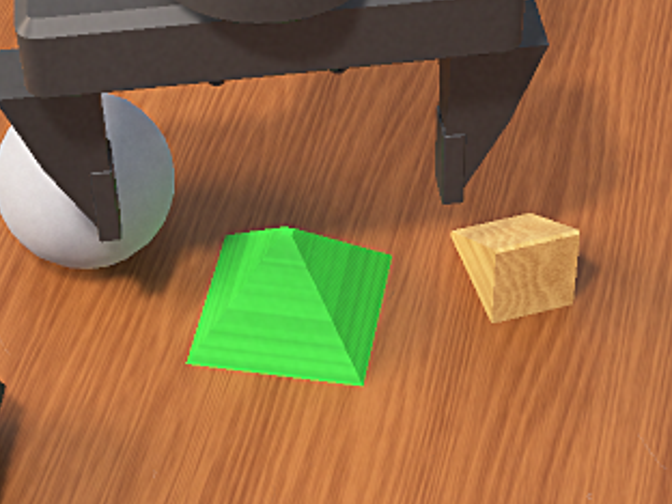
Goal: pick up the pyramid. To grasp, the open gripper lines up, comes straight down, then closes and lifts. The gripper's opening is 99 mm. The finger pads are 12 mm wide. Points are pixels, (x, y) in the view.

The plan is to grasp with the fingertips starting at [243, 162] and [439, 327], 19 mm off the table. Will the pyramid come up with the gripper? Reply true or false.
false
